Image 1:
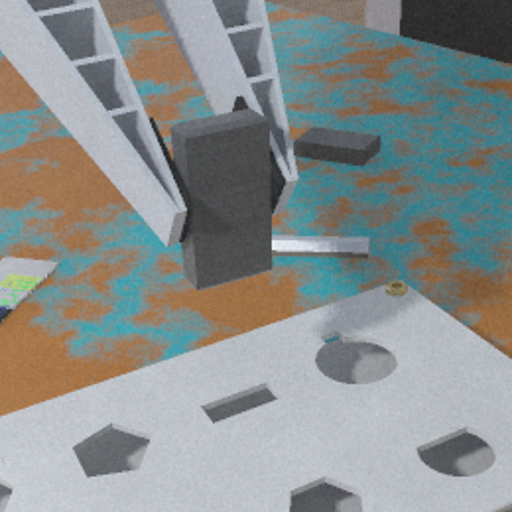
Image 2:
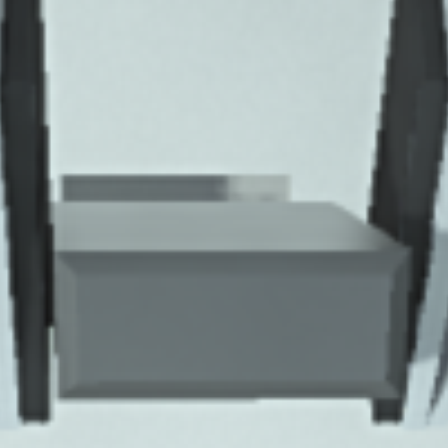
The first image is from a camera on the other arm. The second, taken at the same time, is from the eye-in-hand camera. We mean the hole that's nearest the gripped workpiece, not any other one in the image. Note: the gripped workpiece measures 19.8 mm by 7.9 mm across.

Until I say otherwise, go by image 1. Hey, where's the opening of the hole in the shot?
(240, 402)
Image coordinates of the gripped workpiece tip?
(228, 276)
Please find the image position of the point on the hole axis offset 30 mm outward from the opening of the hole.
(231, 307)
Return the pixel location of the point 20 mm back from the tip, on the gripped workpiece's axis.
(224, 199)
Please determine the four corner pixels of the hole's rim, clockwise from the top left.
(200, 406), (266, 382), (280, 397), (213, 423)
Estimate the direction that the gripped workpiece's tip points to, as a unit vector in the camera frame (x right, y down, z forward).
[0.04, 0.81, 0.59]
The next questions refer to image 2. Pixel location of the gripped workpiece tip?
(190, 260)
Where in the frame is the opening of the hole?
(175, 227)
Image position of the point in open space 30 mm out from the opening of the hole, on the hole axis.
(182, 261)
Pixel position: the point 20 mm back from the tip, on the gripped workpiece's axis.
(210, 291)
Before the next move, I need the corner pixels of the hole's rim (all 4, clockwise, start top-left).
(60, 175), (291, 175), (288, 277), (61, 277)
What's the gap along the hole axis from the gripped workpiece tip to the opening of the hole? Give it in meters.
0.0383 m
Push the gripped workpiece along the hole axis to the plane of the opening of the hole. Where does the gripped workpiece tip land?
(179, 216)
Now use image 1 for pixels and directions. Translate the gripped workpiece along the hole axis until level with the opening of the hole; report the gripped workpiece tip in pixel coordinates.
(240, 399)
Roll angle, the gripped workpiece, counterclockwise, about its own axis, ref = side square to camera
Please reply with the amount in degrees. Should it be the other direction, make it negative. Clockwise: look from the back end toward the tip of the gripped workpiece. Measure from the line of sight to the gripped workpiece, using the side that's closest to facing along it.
24
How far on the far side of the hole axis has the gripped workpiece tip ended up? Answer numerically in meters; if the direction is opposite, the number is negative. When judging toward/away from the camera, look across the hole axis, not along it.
0.0010
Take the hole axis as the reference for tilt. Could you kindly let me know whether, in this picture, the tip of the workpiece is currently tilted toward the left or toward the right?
The tip is tilted toward the left.
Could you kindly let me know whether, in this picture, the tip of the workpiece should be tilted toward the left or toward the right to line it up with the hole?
The tip should be tilted toward the right.
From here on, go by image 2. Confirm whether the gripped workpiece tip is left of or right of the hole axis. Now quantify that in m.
0.0004 m right
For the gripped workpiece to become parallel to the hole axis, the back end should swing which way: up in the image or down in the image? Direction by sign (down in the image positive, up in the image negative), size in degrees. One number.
0
